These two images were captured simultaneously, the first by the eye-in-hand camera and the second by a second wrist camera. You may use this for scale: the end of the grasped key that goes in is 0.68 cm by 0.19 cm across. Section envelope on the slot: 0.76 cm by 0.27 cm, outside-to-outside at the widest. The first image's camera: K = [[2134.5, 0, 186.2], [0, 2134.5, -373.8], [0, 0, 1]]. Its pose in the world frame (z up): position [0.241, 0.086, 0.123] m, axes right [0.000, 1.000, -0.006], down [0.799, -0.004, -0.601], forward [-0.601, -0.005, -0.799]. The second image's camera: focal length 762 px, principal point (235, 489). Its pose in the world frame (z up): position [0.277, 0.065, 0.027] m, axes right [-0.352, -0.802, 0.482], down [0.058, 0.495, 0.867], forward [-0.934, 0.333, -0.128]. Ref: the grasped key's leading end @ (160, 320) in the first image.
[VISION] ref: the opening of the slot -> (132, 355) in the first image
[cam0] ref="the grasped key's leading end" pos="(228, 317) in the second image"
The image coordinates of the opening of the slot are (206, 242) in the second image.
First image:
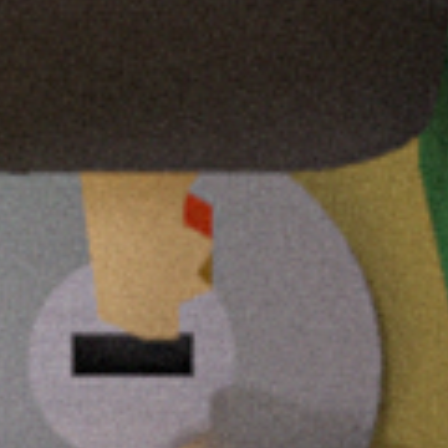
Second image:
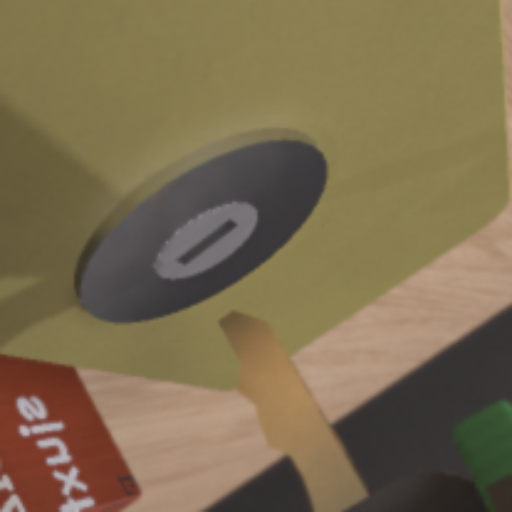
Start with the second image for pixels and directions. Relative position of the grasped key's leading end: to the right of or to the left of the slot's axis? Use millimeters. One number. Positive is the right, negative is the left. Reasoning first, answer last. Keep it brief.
Leading end at (228, 317), slot at (206, 242)
Gap along the axis ≈ 8.7 mm
Pushed straight in, it lands at (190, 250)
Its miss has a component of 18.3 px to the left
Scale that way ≈ 9.12 px/mm
Offset = 18.3 / 9.12 = 2.0 mm
Answer: -2.0

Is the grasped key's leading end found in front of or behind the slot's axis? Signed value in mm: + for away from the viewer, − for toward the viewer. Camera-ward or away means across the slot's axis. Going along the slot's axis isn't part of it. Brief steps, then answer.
The second image: leading end at (228, 317), slot at (206, 242)
The first image: leading end at (160, 320), slot at (132, 355)
Let g be the gap along the axis, d the offset away from the second image's camera, and s the offset to the right in the second image
s ≈ -2.0 mm
In the second image it looks 7.8 mm out along the axis: 0.91 g + 0.41 d + 0.01 s = 7.8
In the first image it looks 1.7 mm out along the axis: 0.31 g + 0.9 d + 0.3 s = 1.7
Solving: g = 8.8 mm, d = -0.5 mm
Answer: -0.5
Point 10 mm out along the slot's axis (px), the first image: (127, 298)
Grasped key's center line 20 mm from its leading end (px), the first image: (151, 182)
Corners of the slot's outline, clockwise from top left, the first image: (71, 333), (193, 333), (193, 377), (70, 377)
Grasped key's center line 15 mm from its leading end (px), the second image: (297, 434)
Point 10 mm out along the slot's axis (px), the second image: (250, 318)
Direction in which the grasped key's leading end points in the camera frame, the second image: [-0.49, -0.86, 0.12]
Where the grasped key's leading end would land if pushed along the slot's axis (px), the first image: (162, 369)

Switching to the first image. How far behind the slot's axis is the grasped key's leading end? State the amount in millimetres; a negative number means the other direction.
-1.0

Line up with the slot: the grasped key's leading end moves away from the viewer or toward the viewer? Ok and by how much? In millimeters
Away, 1.0 mm

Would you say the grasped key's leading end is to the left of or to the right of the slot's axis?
Right
